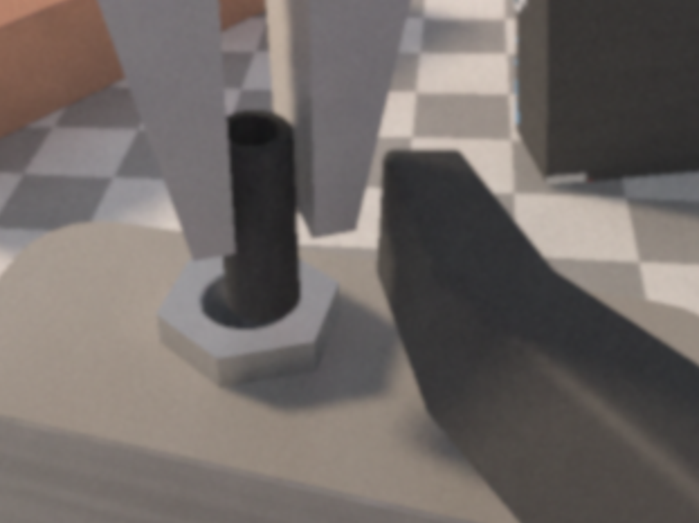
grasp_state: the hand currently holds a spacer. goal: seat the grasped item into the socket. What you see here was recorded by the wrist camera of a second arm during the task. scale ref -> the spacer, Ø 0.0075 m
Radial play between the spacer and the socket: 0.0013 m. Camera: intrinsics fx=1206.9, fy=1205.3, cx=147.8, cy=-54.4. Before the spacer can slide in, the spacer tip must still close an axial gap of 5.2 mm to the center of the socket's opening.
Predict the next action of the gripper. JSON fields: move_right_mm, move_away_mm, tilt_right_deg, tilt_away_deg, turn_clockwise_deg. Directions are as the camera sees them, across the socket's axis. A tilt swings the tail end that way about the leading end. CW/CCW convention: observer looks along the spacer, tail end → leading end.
{"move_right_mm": -1.5, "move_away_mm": 6.7, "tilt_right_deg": -1, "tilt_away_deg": 4, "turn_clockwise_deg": 0}
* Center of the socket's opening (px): [248, 297]
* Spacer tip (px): [263, 295]
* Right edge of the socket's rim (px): [295, 294]
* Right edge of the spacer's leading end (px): [301, 293]
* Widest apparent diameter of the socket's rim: 95 px
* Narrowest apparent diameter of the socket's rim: 59 px
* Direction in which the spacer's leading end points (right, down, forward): [0.09, 0.90, 0.42]
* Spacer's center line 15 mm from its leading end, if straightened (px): [251, 163]
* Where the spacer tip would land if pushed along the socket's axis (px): [267, 338]
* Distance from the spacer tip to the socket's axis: 6.9 mm
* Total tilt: 5 degrees
